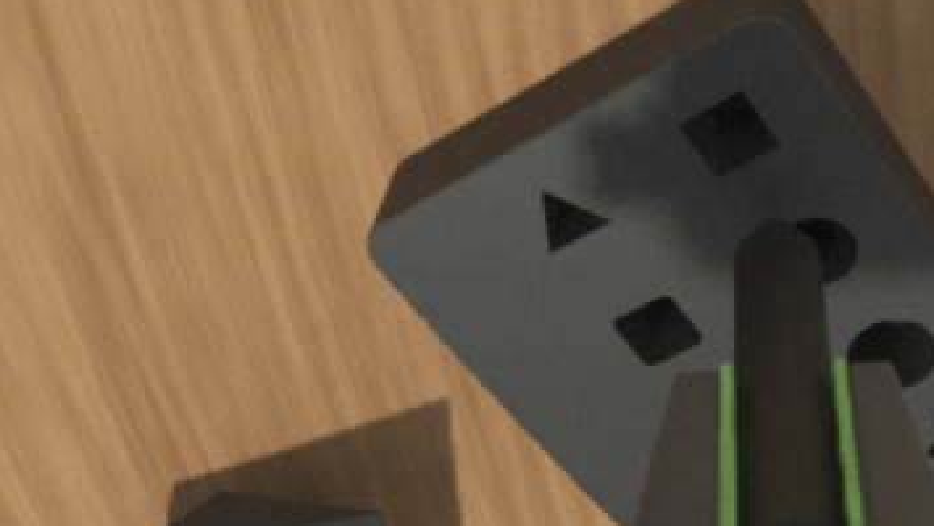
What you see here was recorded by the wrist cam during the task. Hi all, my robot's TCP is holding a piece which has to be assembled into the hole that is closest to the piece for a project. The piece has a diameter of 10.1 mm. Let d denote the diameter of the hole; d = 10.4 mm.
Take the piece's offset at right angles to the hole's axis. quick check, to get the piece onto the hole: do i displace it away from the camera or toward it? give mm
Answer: away from the camera, 5.1 mm
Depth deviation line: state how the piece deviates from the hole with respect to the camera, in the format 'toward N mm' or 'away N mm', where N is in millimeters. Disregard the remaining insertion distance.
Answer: toward 5.1 mm
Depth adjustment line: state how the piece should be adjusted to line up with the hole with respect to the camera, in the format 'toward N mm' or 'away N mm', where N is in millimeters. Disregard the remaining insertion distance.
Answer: away 5.1 mm
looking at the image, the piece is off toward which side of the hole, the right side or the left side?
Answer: the left side
